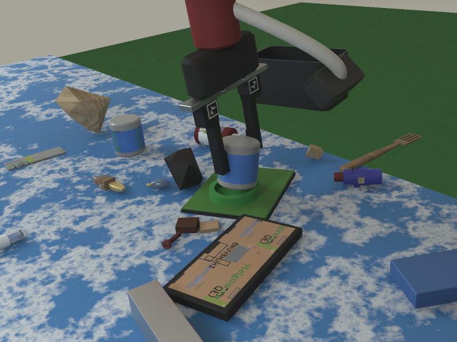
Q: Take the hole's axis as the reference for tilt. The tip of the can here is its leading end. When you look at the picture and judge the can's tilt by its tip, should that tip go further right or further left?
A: The tip should go further right.
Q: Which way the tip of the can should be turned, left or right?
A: It should be turned to the right.
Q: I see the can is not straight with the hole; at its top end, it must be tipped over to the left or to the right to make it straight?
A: It must be tipped to the left.
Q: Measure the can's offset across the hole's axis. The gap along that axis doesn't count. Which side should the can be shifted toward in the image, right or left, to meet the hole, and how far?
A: Left, 3 mm
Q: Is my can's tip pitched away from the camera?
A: No.
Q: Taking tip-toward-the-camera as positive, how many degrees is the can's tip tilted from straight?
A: 6 degrees
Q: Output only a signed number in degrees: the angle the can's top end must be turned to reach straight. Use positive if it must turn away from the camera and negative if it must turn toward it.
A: -6
